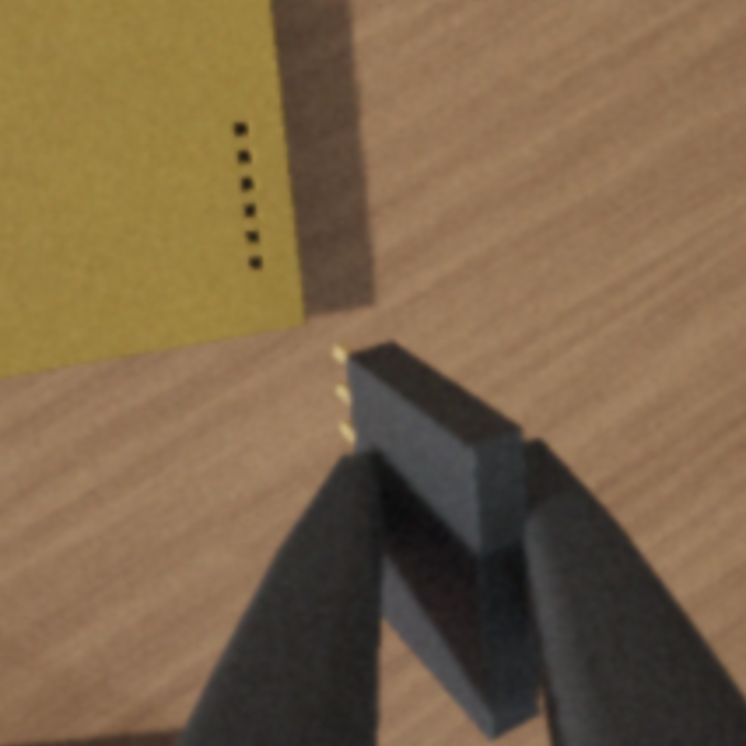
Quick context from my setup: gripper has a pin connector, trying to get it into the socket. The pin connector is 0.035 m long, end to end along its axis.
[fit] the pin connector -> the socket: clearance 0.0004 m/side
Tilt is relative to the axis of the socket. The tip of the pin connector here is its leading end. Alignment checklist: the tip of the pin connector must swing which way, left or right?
right
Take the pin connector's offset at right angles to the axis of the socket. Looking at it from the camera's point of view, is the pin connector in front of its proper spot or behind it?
behind
